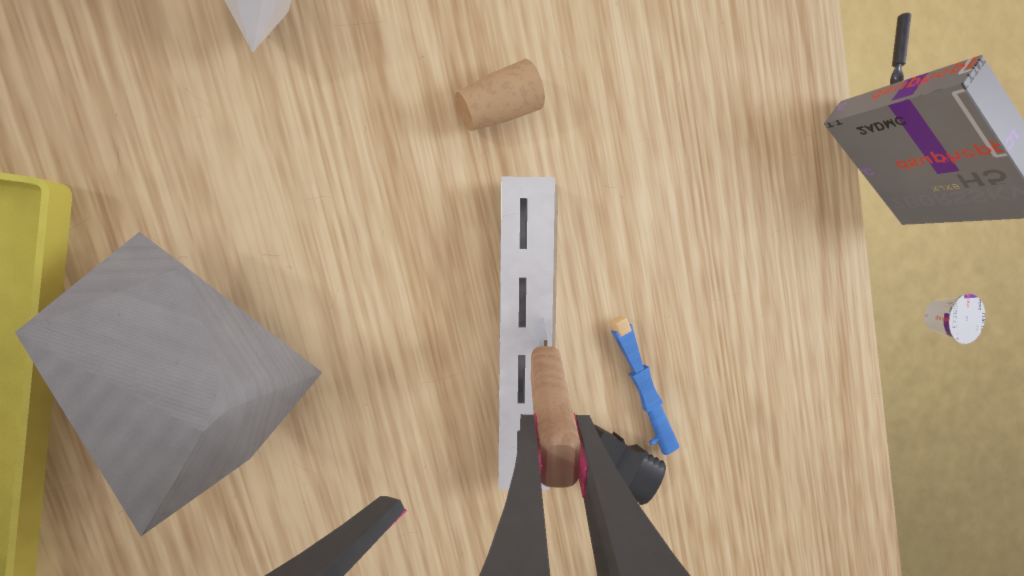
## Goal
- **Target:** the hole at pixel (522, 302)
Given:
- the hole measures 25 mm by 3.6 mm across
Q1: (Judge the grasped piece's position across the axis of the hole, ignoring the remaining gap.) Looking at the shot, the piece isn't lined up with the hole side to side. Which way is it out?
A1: Right
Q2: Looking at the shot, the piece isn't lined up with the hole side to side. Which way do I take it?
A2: Left
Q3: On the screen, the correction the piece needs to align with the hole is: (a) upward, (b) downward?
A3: (a) upward
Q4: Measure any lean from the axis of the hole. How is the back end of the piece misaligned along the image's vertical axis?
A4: Tilted down
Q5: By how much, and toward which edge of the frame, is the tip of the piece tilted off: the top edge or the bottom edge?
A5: 14.2° toward the top edge
